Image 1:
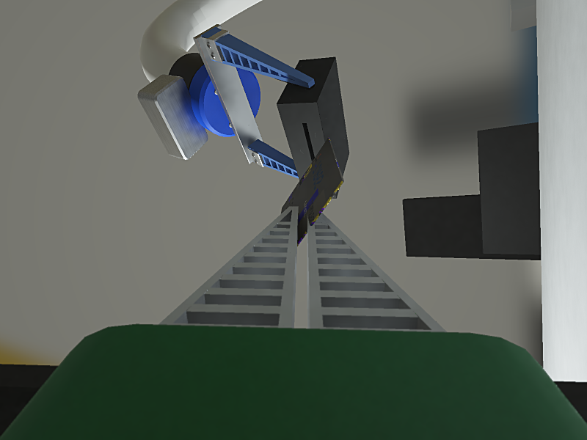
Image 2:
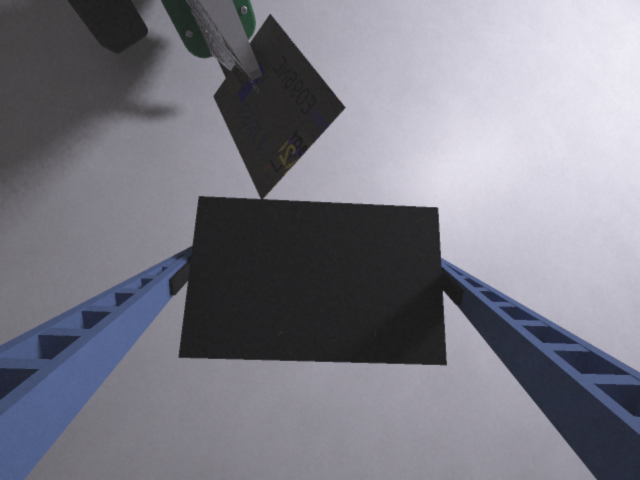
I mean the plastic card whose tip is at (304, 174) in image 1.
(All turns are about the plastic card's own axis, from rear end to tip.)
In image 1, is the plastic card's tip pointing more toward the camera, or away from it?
Away
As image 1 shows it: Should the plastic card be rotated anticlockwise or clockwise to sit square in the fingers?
Anticlockwise
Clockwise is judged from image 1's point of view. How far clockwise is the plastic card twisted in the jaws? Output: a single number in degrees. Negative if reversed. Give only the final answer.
32
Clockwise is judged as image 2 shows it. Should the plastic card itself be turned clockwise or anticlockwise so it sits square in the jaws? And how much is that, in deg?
Clockwise, 32 degrees
